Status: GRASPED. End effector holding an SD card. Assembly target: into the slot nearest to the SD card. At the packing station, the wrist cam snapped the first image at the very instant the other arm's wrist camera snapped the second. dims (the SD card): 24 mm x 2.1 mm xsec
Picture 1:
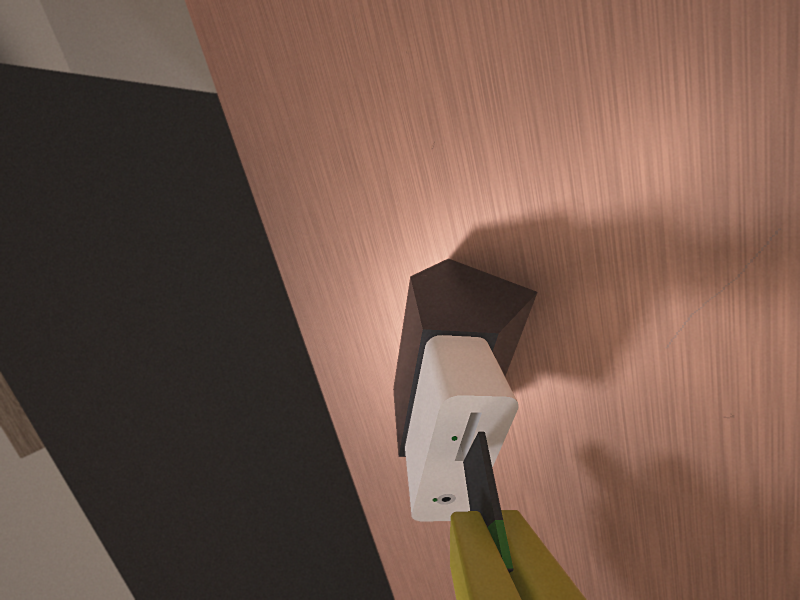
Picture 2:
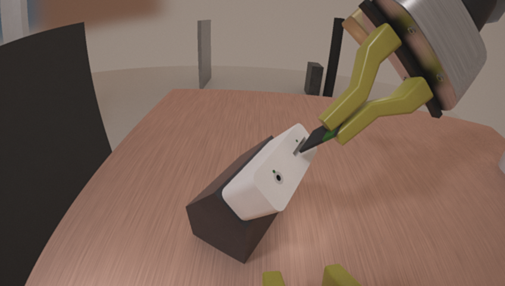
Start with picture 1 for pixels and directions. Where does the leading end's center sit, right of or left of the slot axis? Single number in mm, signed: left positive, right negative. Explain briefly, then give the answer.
Leading end at (473, 447), slot at (467, 438)
Gap along the axis ≈ 5.2 mm
Pushed straight in, it lands at (468, 433)
Its miss has a component of 2.5 px right
Scale that way ≈ 2.93 px/mm
Offset = 2.5 / 2.93 = 0.9 mm
Answer: -0.9
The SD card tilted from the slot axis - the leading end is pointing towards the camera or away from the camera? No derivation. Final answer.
towards
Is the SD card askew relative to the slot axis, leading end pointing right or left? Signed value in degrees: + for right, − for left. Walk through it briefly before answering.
Leading end at (473, 447)
20 mm back along its center line: (485, 520)
If it were straight, that would be at (493, 514)
The difference has a component of 9.2 px left
At about 3.64 px/mm, that's 9.2 / 3.64 = 2.5 mm
Its tail end leans asin(2.5 / 20) = 7° that way, so its leading end points right
Answer: +7
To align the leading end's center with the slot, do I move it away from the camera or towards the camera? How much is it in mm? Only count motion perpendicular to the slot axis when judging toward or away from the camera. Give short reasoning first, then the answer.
Picture 1: leading end at (473, 447), slot at (467, 438)
Picture 2: leading end at (307, 141), slot at (300, 146)
Let g be the gap along the axis, d the offset away from picture 1's camera, and s the offset to the right in picture 1
s ≈ 0.8 mm
In picture 1 it looks 3.1 mm out along the axis: 0.83 g + 0.56 d = 3.1
In picture 2 it looks 5.6 mm out along the axis: 0.85 g - 0.41 d + 0.33 s = 5.6
Solving: g = 5.2 mm, d = -2.2 mm
Answer: away, 2.2 mm
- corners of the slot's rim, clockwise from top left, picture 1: (470, 412), (482, 412), (464, 460), (454, 460)
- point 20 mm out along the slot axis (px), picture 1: (485, 498)
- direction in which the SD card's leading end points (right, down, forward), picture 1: [-0.01, -0.69, 0.72]
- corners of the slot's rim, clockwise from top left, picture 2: (304, 136), (307, 140), (295, 157), (292, 153)
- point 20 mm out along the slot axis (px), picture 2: (323, 133)
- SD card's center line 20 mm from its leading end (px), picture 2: (327, 130)
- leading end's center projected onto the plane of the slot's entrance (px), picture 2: (301, 144)
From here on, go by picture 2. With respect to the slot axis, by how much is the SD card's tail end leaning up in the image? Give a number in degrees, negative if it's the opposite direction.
-1
